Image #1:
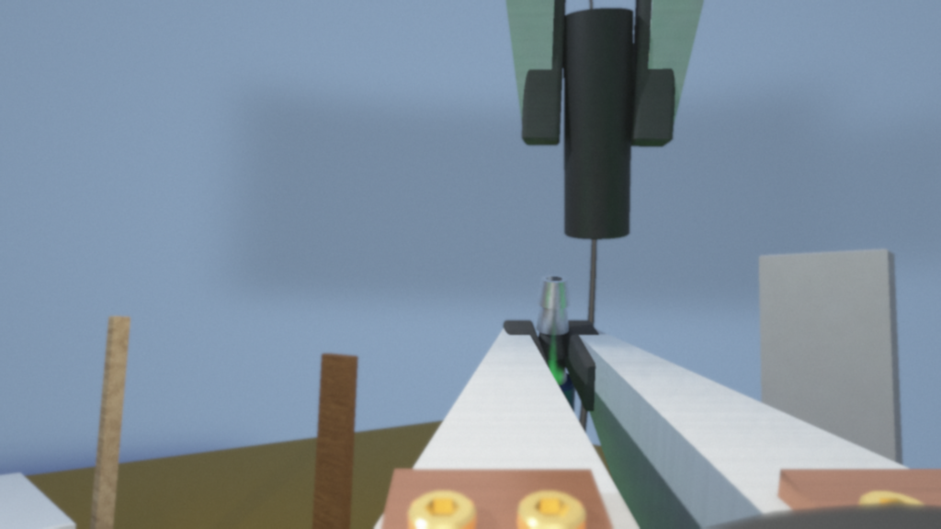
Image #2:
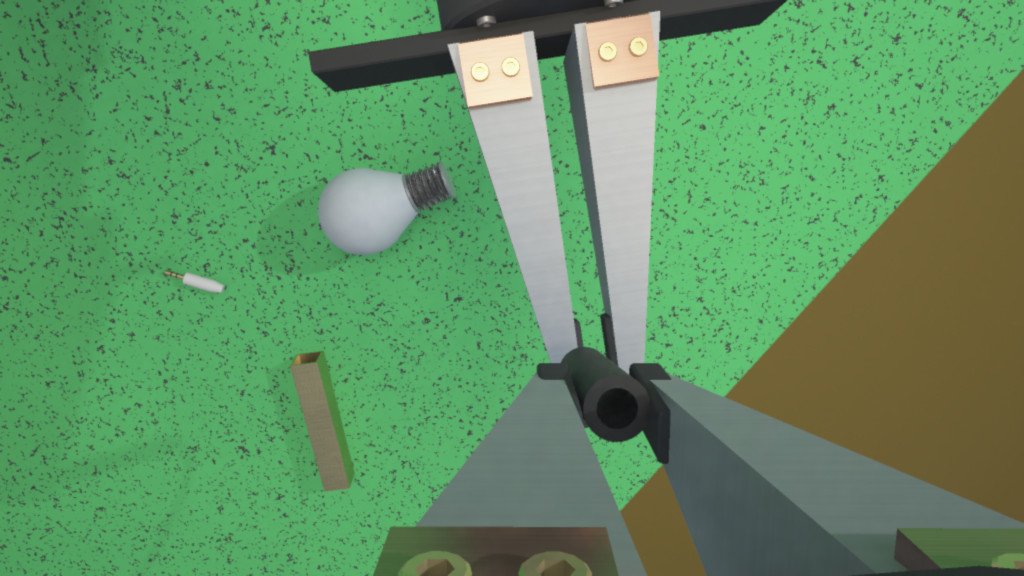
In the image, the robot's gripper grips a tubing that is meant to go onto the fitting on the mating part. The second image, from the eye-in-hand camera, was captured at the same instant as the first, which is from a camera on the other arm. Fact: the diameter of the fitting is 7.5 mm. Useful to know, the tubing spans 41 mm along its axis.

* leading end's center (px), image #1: (596, 234)
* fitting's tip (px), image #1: (554, 278)
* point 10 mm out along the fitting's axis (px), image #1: (556, 234)
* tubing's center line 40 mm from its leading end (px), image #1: (598, 22)
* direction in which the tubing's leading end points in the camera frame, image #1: [0.04, 0.98, 0.21]
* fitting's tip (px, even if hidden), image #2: (609, 399)
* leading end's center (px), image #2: (583, 371)
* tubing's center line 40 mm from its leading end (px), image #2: (615, 406)
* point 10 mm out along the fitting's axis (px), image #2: (615, 405)
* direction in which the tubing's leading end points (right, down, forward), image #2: [-0.04, -0.04, 1.00]
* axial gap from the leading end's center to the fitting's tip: 12 mm
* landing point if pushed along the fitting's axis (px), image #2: (579, 367)
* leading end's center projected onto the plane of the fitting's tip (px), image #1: (593, 292)
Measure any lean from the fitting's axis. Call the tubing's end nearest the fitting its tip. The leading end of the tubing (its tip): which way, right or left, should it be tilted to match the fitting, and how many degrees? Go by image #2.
Right, 3°
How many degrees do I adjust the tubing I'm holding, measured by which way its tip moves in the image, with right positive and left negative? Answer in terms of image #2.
3°
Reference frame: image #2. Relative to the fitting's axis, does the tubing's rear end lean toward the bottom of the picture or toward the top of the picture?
down
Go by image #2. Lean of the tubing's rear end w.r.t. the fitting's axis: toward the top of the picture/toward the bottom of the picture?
down
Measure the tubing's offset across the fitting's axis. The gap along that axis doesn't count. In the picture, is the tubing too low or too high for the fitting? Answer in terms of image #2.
It's too high in the picture.
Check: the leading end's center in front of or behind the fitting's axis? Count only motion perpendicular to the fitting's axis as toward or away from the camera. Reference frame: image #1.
in front
